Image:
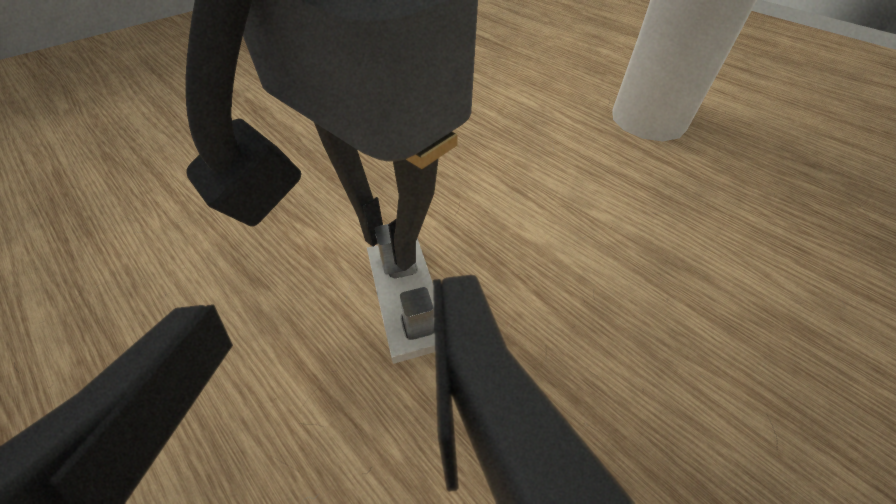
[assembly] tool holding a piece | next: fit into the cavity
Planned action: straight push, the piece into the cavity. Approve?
No. Shift the piece 4.6 mm to the right and 2.0 mm toward the viewer. Then guide it straight in.
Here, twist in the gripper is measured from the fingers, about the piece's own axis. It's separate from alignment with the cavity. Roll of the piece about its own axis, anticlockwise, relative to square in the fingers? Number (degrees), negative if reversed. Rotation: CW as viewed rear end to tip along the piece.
-31
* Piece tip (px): (394, 263)
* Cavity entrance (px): (401, 265)
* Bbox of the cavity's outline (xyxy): [385, 252, 418, 278]
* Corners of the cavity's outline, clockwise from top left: (385, 257), (411, 252), (418, 272), (391, 278)
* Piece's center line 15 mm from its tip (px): (391, 248)
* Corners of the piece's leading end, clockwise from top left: (380, 257), (403, 251), (408, 269), (384, 275)
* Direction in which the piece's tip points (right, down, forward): [-0.01, 0.63, 0.77]
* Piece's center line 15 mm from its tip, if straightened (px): (391, 248)
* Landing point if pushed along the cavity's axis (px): (394, 263)
